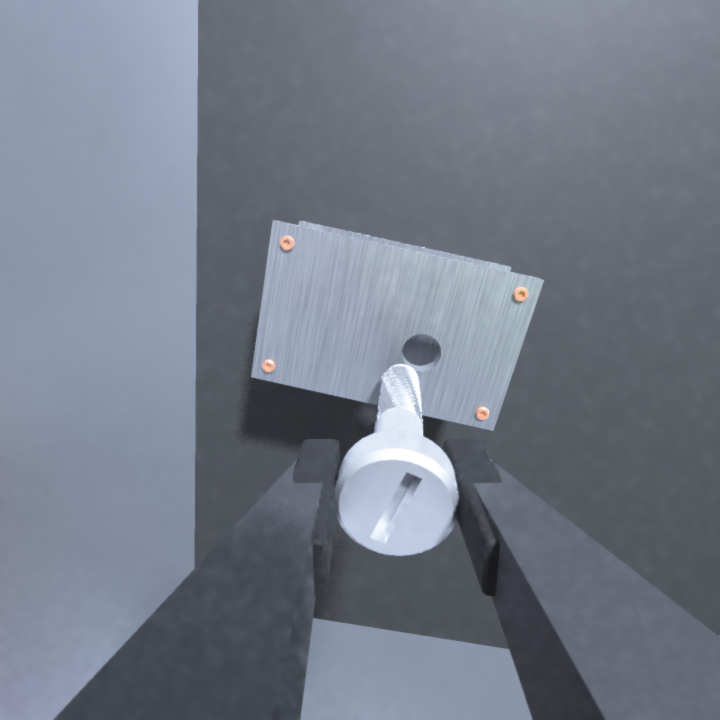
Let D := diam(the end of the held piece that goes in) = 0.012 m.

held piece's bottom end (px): [400, 381]
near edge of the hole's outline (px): [419, 334]
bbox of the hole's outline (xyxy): [402, 334, 441, 371]
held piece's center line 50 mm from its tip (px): [397, 468]
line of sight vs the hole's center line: 17 deg
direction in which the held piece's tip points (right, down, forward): [0.10, -0.31, 0.94]
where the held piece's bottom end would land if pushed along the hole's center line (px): [400, 374]
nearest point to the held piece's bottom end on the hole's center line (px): [422, 358]
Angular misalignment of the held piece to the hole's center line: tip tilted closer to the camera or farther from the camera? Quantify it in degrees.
closer, 1 deg
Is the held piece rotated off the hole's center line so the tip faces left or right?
right
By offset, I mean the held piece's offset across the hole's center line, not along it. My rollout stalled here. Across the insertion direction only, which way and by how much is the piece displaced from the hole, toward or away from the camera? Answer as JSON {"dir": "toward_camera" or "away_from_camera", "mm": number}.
{"dir": "away_from_camera", "mm": 6.5}
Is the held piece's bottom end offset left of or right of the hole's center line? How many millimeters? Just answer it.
left, 7.6 mm
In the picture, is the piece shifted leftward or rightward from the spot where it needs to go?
It's shifted leftward.
